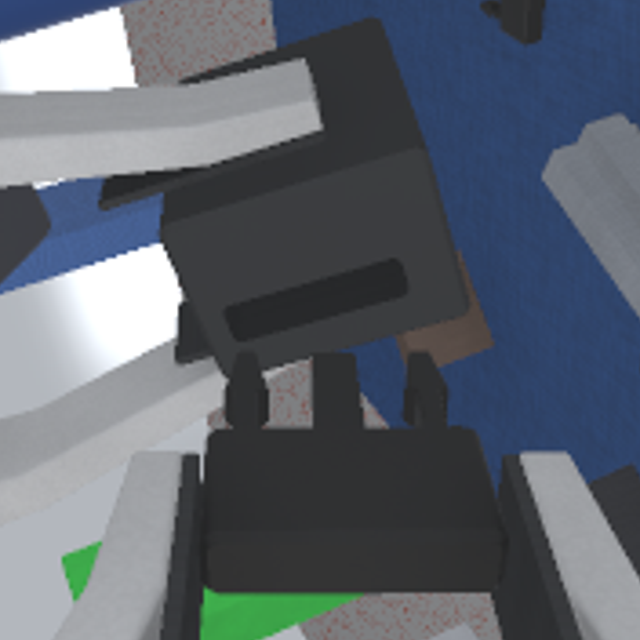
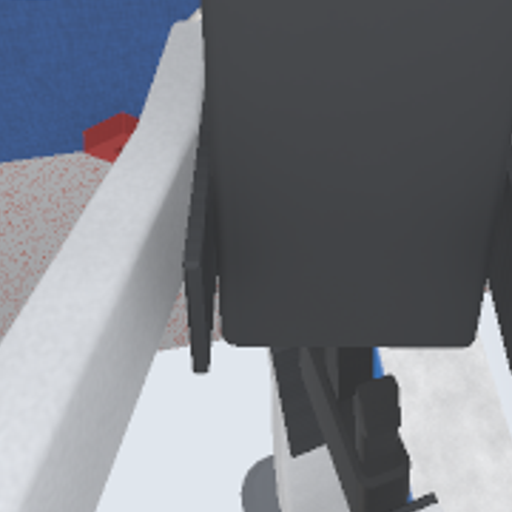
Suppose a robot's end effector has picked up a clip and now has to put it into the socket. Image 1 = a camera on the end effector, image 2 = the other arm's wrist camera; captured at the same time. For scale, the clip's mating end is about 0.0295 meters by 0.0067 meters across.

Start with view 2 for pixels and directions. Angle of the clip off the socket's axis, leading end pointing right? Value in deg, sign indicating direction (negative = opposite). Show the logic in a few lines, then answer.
Leading end at (348, 322)
30 mm back along its center line: (350, 422)
If it were straight, that would be at (342, 422)
The difference has a component of 7.4 px right
At about 5.32 px/mm, that's 7.4 / 5.32 = 1.4 mm
Its rear end leans asin(1.4 / 30) = 3° that way, so its leading end points left
=> -3
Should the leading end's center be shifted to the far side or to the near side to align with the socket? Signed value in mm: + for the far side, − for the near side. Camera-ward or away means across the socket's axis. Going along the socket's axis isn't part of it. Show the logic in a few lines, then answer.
View 2: leading end at (348, 322), socket at (308, 222)
View 1: leading end at (332, 370), socket at (315, 301)
Let g be the gap along the axis, d the offset away from view 2's camera, and s the offset to the right in view 2
s ≈ 7.2 mm
In view 2 it looks 15.7 mm out along the axis: 0.64 g - 0.77 d + 0.03 s = 15.7
In view 1 it looks 1.1 mm across the axis (right is positive): 0.96 d - 0.28 s = 1.1
Solving: g = 28.1 mm, d = 3.2 mm
=> -3.2
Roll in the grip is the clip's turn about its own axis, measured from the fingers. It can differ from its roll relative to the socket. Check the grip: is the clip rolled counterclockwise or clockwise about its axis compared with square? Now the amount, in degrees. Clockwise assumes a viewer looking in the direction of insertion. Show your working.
Across its leading end, its midline runs from (330, 329) to (366, 316)
Square in the fingers, that would run from (330, 329) to (366, 316)
So it's rolled about 0°
=> 0°
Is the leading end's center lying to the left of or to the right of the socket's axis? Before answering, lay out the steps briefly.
Leading end at (348, 322), socket at (308, 222)
Gap along the axis ≈ 28.1 mm
Pushed straight in, it lands at (356, 208)
Its miss has a component of 47.4 px right
Scale that way ≈ 6.55 px/mm
Offset = 47.4 / 6.55 = 7.2 mm
=> Right
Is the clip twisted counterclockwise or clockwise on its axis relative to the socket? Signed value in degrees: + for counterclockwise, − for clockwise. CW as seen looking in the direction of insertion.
-18
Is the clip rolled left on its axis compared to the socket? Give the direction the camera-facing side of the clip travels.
No
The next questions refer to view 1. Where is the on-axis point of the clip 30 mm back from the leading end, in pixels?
(349, 529)
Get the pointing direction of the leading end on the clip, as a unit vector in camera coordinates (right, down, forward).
[0.00, -0.51, 0.86]
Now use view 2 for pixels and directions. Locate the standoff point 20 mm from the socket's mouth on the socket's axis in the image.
(306, 306)
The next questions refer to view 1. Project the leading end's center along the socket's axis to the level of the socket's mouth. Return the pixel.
(317, 261)
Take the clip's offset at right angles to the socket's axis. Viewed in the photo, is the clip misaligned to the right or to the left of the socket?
Right
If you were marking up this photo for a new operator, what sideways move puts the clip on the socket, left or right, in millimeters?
Left, 1.2 mm
